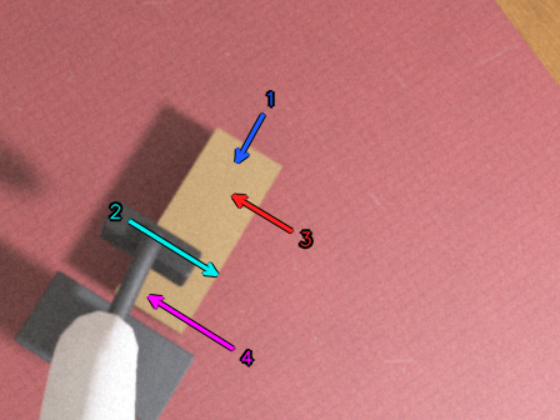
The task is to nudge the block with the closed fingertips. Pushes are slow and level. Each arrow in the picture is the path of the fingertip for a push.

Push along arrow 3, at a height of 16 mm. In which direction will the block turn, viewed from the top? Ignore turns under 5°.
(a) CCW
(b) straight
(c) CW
a

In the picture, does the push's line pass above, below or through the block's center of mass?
Above it

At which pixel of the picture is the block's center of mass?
(198, 231)

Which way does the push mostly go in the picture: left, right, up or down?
left

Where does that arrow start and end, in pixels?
From (291, 230) to (234, 196)
